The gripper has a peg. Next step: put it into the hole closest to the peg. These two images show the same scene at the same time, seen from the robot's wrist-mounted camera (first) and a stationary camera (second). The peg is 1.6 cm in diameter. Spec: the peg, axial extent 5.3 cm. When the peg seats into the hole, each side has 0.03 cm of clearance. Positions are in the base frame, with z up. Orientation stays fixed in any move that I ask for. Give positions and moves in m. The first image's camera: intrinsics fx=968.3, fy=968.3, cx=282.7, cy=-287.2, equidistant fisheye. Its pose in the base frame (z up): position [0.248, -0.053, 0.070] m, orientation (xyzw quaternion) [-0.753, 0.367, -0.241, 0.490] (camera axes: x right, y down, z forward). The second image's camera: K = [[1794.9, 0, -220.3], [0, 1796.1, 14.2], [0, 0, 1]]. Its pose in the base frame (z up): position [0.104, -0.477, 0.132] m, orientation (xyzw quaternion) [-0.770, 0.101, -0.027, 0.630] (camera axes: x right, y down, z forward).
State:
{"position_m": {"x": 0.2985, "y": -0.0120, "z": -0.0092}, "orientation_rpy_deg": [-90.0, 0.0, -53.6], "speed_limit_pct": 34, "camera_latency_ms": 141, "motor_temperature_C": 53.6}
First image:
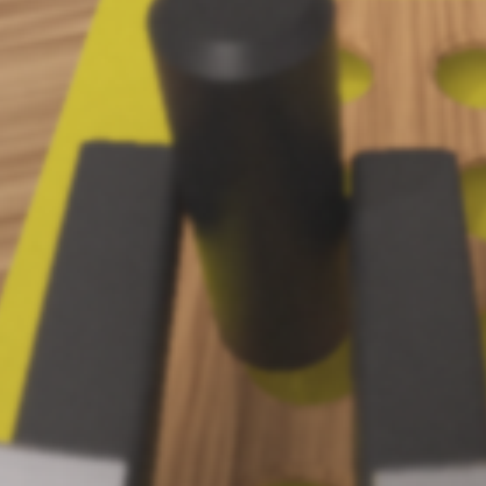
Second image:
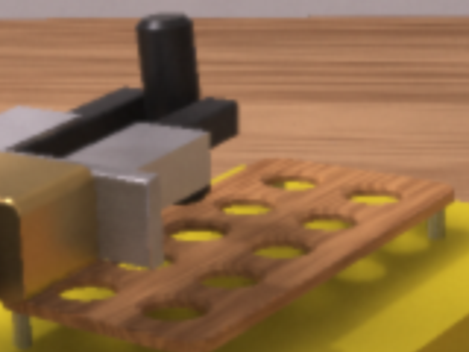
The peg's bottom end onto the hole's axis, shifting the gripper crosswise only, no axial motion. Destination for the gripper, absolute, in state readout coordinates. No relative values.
{"x": 0.3018, "y": -0.0132, "z": -0.0092}
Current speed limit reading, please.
34%
